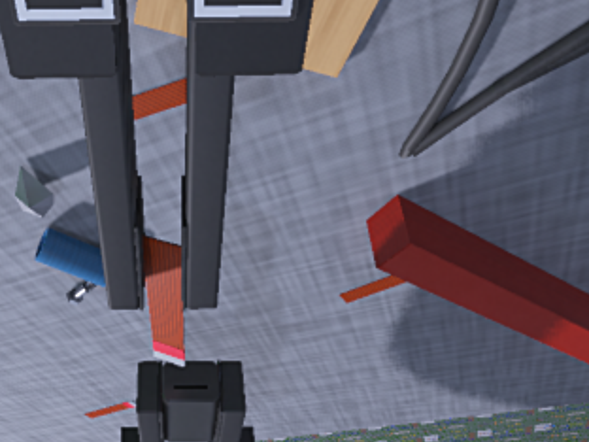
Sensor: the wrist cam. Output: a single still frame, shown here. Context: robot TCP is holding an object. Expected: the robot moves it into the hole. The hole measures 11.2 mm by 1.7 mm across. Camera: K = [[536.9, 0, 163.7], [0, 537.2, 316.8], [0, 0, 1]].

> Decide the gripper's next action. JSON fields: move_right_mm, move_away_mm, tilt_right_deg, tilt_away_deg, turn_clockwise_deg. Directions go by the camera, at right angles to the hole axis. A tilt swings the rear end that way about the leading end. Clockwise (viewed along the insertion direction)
{"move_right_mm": 7.2, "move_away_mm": -3.5, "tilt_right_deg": 1, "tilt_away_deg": 1, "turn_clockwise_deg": -23}
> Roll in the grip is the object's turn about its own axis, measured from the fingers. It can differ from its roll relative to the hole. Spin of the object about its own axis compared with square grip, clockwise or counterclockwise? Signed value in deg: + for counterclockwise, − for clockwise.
-23
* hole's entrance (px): (190, 386)
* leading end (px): (169, 360)
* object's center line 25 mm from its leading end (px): (166, 316)
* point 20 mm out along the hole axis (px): (192, 354)
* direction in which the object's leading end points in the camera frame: [0.04, 0.57, 0.82]
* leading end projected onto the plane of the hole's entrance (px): (169, 377)
